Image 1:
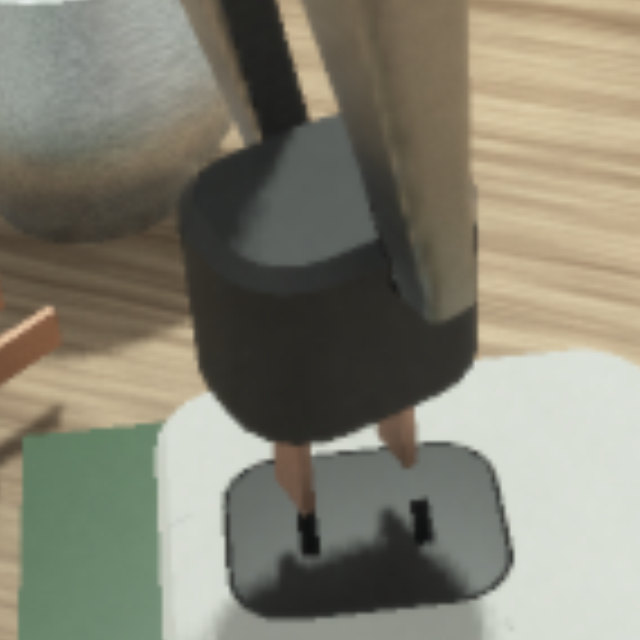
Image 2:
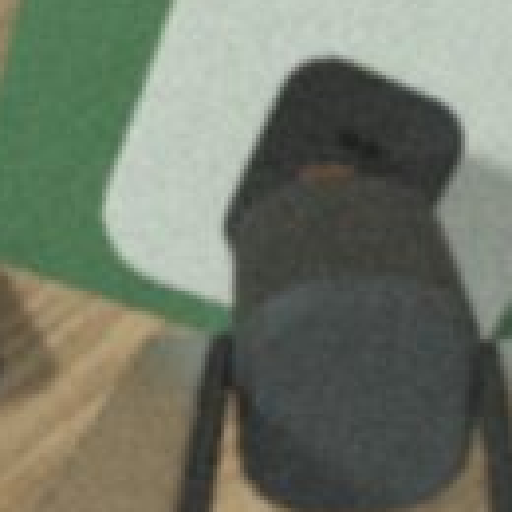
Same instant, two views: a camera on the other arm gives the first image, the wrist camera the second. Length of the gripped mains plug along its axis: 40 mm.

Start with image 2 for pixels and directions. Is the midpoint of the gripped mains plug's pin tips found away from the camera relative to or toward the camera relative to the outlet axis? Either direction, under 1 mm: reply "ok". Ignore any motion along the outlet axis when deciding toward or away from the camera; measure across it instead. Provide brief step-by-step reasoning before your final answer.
Image 2: leading end at [327, 218], outlet at [341, 189]
Image 1: leading end at [347, 474], outlet at [365, 527]
Let g be the gap along the axis, d the offset away from image 2's camera, and s the offset to the right in image 2
s ≈ -2.1 mm
In image 2 it looks 3.3 mm out along the axis: 0.41 g + 0.91 d + 0.02 s = 3.3
In image 1 it looks 5.9 mm out along the axis: 0.7 g - 0.38 d - 0.6 s = 5.9
Solving: g = 6.9 mm, d = 0.6 mm
So: ok
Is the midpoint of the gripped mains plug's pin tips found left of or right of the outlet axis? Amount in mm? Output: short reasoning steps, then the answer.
Leading end at [327, 218], outlet at [341, 189]
Gap along the axis ≈ 7.0 mm
Pushed straight in, it lands at [325, 194]
Its miss has a component of 16.3 px left
Scale that way ≈ 7.71 px/mm
Offset = 16.3 / 7.71 = 2.1 mm
So: Left, 2.1 mm
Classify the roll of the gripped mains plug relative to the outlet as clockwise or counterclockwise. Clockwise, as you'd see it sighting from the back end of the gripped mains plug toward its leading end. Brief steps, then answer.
Across its leading end, its midline runs from [302, 218] to [352, 217]
Matched to the outlet, that would run from [304, 209] to [350, 226]
So it's rolled about 24° counterclockwise
So: Counterclockwise
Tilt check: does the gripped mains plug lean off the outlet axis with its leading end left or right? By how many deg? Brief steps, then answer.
Leading end at [327, 218]
30 mm back along its center line: [349, 354]
If it were straight, that would be at [337, 350]
The difference has a component of 11.1 px right
At about 10.14 px/mm, that's 11.1 / 10.14 = 1.1 mm
Its back end leans asin(1.1 / 30) = 2° that way, so its leading end points left
So: Left, 2 degrees
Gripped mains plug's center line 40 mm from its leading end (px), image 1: [325, 188]
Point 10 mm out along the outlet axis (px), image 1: [361, 462]
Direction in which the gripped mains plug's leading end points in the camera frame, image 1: [0.03, 0.71, 0.71]
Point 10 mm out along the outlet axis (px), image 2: [345, 222]
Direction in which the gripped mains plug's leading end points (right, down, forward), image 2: [-0.09, -0.56, 0.82]
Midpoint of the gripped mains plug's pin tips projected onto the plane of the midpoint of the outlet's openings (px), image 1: [350, 519]
